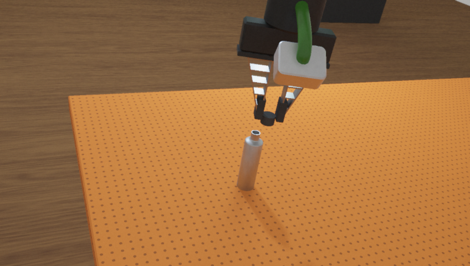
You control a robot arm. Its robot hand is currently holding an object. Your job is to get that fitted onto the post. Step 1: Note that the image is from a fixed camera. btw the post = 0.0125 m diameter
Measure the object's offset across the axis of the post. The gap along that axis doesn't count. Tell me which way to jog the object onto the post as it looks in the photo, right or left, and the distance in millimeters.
Left, 12.0 millimeters
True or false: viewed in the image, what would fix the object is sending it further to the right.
False
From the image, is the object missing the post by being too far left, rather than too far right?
No
